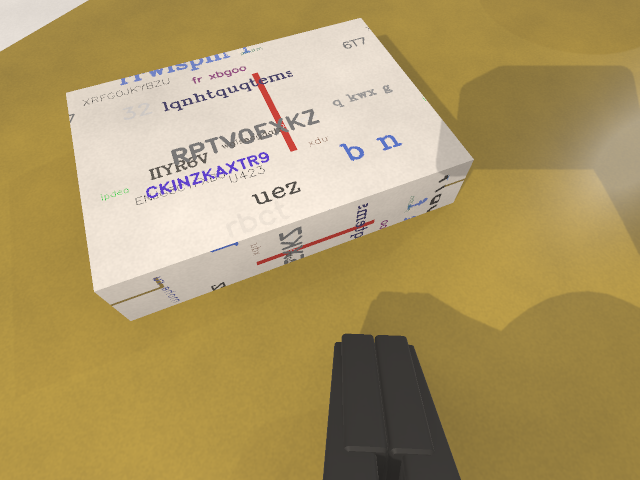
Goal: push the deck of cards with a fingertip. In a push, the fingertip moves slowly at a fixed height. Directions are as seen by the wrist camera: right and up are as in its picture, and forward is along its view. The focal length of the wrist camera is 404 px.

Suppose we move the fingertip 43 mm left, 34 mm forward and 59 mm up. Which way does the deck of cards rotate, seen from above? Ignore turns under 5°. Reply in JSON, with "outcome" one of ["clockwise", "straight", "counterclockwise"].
{"outcome": "clockwise"}

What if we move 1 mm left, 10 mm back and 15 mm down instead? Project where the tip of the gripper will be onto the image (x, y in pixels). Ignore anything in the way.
(370, 460)
